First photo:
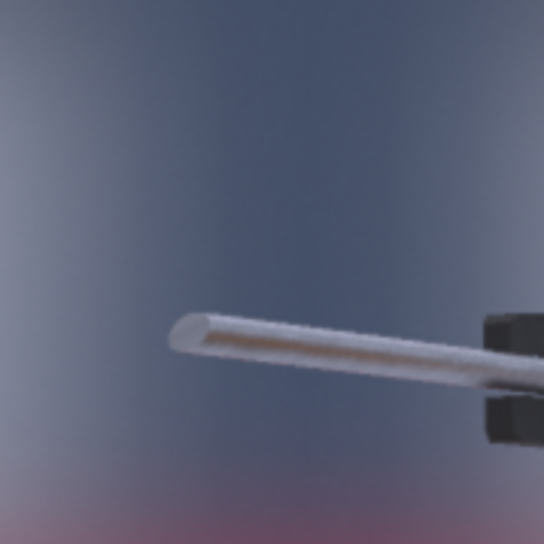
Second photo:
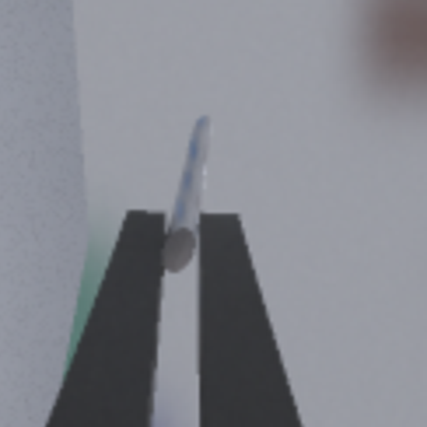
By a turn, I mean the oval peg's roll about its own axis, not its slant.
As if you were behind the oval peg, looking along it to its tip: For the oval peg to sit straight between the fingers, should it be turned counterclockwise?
Yes
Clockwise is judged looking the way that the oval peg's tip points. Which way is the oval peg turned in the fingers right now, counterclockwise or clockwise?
Clockwise
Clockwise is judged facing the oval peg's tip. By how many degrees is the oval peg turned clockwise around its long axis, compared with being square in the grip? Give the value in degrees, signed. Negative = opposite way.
-19
